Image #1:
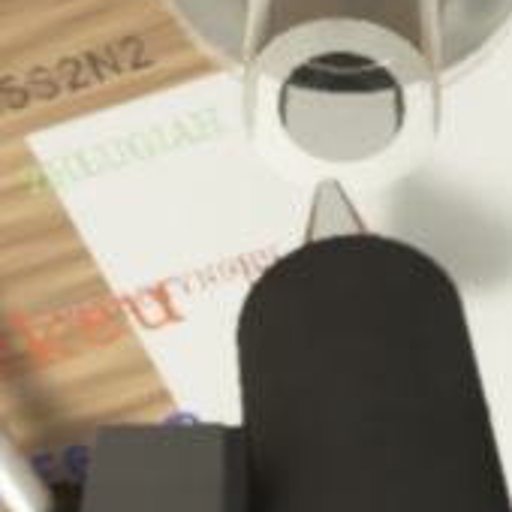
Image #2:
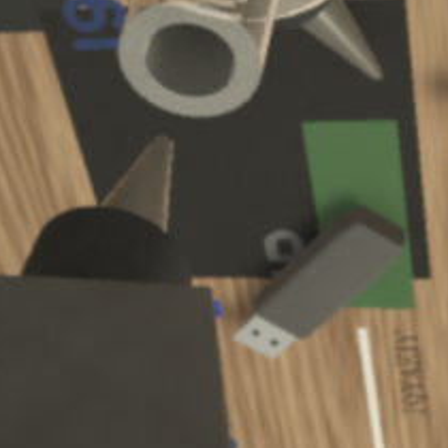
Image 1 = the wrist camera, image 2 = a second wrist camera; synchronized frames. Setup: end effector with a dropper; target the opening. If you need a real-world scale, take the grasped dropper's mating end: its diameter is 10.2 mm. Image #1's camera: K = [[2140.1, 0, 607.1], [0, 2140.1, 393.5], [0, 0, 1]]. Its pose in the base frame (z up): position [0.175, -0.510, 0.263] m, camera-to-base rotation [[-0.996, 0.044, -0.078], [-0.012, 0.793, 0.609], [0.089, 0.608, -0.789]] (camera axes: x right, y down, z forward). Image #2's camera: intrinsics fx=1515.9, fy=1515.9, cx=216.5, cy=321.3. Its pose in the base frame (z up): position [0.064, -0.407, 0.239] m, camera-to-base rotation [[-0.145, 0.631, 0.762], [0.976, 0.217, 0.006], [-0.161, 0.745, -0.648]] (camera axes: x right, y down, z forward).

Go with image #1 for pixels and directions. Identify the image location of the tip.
(328, 187)

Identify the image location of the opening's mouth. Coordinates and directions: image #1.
(341, 108)

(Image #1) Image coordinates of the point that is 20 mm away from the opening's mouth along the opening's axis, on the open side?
(339, 234)

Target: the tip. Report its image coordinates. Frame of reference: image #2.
(163, 142)

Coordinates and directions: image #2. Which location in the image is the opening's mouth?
(189, 60)

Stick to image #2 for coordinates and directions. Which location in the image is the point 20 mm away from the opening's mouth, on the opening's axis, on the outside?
(158, 174)

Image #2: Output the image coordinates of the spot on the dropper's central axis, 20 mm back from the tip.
(119, 253)

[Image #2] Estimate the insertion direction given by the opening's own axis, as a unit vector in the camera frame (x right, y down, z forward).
[0.16, -0.74, 0.65]

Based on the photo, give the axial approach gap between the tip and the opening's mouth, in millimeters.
13.7 mm

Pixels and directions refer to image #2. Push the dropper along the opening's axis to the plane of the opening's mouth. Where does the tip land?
(184, 65)

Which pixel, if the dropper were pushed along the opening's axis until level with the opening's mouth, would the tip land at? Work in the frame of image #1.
(330, 103)

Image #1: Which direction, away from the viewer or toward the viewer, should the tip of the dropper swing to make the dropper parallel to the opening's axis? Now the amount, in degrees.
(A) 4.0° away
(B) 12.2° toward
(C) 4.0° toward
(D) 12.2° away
C

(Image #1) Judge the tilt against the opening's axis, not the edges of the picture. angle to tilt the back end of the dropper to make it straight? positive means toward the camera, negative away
-4.0°

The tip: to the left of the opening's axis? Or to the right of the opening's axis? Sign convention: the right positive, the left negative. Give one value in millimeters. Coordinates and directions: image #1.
-1.0

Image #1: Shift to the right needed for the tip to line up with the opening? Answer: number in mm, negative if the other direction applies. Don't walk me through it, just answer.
+1.0

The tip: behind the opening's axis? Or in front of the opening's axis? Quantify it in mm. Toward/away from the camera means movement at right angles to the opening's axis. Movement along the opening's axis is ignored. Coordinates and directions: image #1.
In front, 0.4 mm

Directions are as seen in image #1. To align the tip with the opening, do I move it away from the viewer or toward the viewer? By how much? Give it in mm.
Away, 0.4 mm

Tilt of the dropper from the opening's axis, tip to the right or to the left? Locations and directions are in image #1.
Left

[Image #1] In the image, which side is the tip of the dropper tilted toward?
Left
